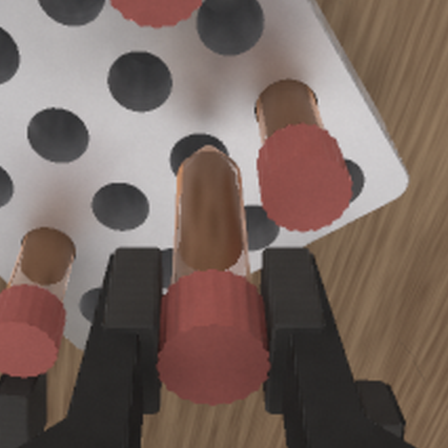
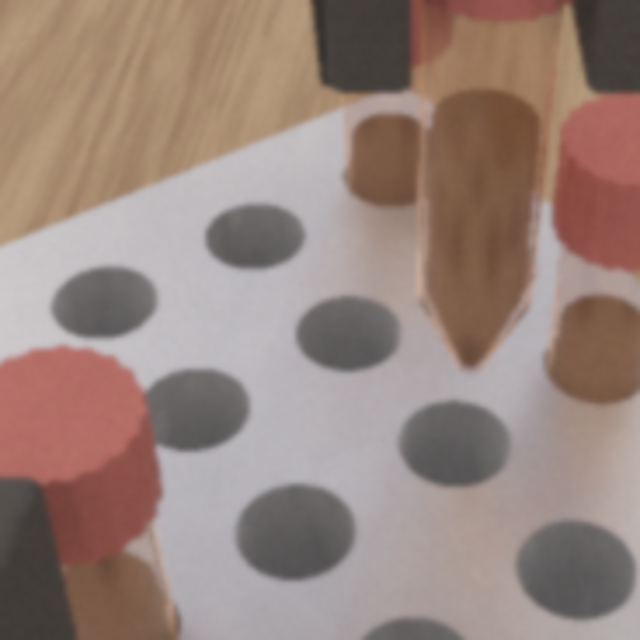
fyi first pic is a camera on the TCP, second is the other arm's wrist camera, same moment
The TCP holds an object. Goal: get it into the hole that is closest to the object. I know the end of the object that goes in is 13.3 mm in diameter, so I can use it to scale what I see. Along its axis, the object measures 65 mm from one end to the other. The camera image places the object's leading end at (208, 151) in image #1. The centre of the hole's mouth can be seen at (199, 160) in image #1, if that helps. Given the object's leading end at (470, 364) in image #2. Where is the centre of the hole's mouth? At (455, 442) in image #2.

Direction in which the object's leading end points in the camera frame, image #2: [-0.05, 0.63, 0.77]

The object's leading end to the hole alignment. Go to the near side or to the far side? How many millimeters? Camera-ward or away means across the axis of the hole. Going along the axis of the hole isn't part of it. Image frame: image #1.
Far side, 6.3 mm
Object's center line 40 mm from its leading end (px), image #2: (487, 88)
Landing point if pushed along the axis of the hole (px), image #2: (467, 404)
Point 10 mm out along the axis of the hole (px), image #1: (199, 182)
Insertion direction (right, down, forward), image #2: [-0.05, 0.63, 0.77]
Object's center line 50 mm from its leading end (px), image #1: (211, 299)
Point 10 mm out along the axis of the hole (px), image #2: (458, 388)
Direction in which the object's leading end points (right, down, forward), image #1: [0.00, -0.58, 0.81]
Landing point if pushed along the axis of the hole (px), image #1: (208, 136)

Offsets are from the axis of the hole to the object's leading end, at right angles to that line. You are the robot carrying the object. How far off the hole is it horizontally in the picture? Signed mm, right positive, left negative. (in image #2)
+1.3 mm

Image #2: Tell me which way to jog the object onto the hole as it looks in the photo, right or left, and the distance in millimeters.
Left, 1.3 millimeters

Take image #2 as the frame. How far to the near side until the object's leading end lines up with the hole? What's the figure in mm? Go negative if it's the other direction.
6.5

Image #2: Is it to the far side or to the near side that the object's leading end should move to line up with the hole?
Near side
